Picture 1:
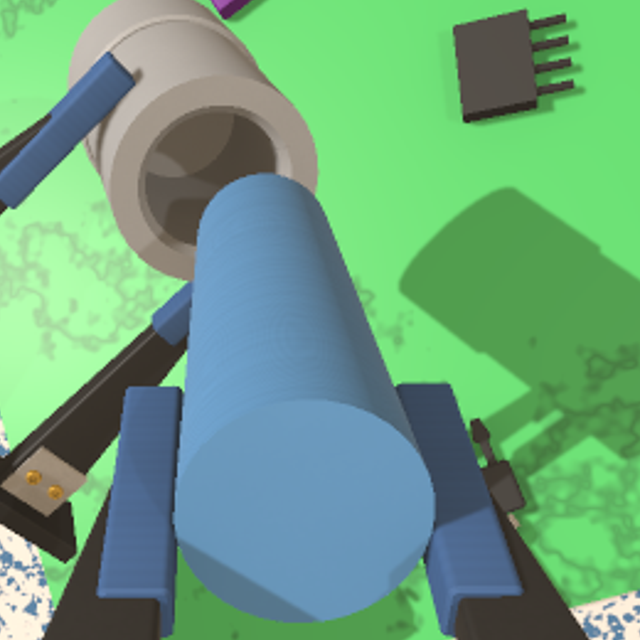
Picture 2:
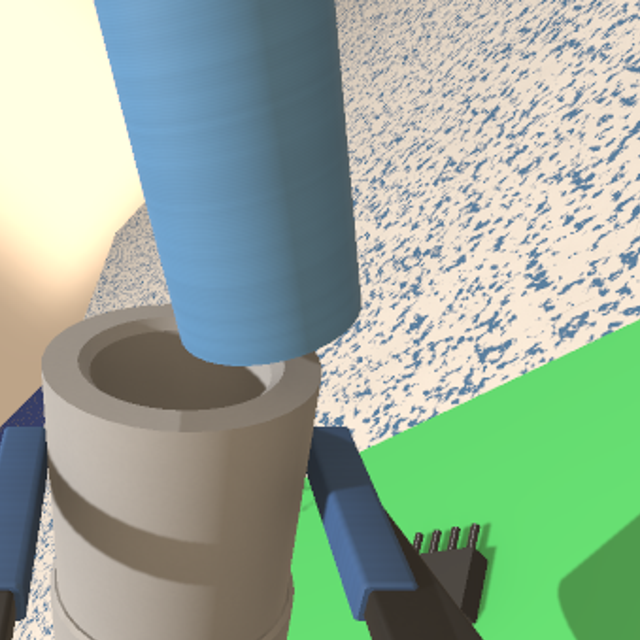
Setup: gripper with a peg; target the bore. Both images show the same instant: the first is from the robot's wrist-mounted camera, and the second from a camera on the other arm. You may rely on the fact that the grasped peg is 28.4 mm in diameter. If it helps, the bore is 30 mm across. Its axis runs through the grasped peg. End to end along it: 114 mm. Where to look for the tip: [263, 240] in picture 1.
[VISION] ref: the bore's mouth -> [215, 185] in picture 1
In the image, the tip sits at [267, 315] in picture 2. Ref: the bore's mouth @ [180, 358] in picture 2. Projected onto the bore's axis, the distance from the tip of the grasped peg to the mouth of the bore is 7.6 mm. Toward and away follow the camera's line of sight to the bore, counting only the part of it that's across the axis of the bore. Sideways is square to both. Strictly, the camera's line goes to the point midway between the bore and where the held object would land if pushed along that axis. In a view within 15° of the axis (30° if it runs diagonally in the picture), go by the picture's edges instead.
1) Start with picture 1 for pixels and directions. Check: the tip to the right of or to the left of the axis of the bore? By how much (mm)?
right, 2.5 mm
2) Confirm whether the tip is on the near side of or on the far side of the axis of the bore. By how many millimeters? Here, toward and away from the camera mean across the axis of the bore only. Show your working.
Picture 1: tip at [263, 240], bore at [215, 185]
Picture 2: tip at [267, 315], bore at [180, 358]
Let g be the gap along the axis, d the offset away from picture 1's camera, and s the offset to the right in picture 1
s ≈ 2.5 mm
In picture 1 it looks 15.2 mm out along the axis: 0.41 g + 0.91 d - 0.01 s = 15.2
In picture 2 it looks 7.1 mm out along the axis: 0.89 g - 0.06 d + 0.44 s = 7.1
Solving: g = 7.6 mm, d = 13.3 mm
Answer: far side, 13.3 mm
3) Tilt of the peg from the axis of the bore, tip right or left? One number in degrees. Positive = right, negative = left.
6
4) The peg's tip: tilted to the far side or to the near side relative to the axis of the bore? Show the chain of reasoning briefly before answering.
Tip at [263, 240]
50 mm back along its center line: [274, 319]
If it were straight, that would be at [337, 357]
The difference has a component of 58.9 px to the near side
At about 4.82 px/mm, that's 58.9 / 4.82 = 12.2 mm
Its tail end leans asin(12.2 / 50) = 14° that way, so its tip points to the far side
Answer: far side
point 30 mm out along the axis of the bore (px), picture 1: [250, 242]
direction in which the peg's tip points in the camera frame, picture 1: [0.02, -0.45, 0.89]
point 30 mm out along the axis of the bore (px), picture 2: [188, 167]
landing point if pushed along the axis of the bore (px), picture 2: [263, 358]
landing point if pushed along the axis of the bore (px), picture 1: [254, 226]
